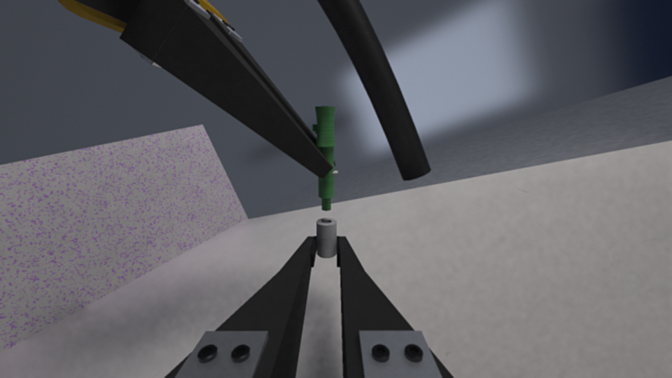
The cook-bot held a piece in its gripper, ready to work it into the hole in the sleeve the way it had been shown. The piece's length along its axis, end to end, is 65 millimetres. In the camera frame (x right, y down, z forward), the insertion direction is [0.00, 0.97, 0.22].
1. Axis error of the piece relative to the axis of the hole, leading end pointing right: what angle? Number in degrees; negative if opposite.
0.0
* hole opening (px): (326,221)
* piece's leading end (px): (326,209)
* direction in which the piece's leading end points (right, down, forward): [0.00, 0.97, 0.22]
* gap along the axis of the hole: 0.81 cm
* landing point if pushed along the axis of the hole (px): (326,221)
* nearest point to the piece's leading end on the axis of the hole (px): (326,209)
